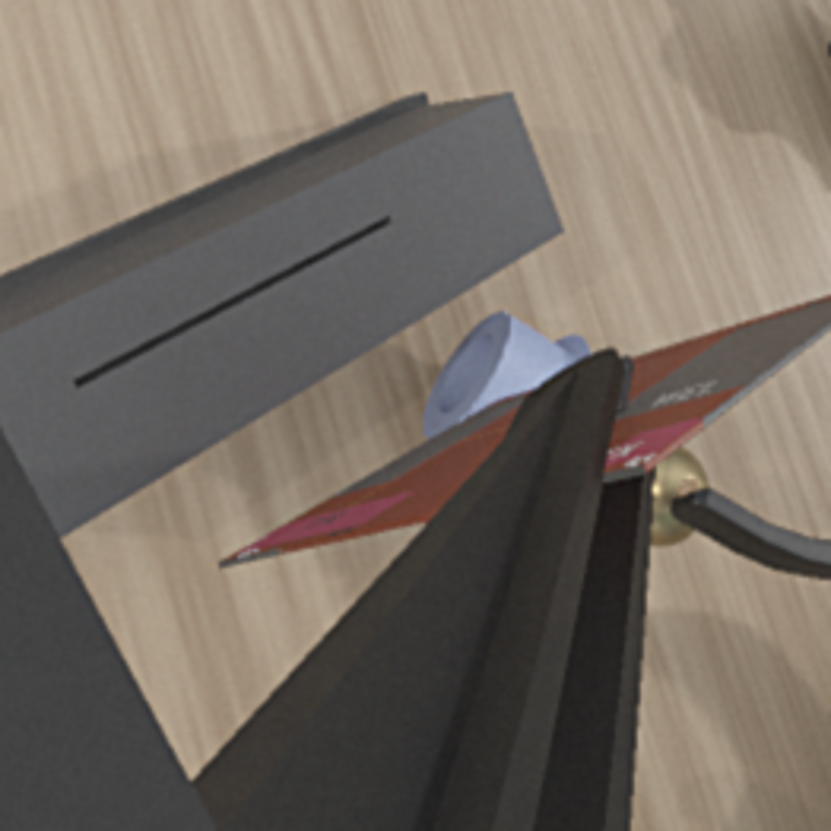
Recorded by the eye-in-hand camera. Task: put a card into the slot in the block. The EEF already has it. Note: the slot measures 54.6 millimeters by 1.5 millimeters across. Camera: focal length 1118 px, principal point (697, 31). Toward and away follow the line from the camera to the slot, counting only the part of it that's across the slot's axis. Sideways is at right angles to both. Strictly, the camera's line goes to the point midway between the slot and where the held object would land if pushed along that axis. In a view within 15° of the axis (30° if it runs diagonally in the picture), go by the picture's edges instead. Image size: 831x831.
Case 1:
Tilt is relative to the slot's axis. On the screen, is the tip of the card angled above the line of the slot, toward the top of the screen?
No

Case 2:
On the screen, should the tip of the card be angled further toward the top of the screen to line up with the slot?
Yes

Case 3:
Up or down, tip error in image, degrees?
Down 16.9°

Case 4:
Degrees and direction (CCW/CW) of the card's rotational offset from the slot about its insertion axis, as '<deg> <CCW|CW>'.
7.8 CW

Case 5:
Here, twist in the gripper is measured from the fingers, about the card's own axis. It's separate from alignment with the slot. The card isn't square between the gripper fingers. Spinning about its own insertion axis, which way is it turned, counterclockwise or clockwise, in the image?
clockwise

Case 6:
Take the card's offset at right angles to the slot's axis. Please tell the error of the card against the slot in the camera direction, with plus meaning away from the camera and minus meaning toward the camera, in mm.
+23 mm

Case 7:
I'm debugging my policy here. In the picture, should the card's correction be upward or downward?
Upward
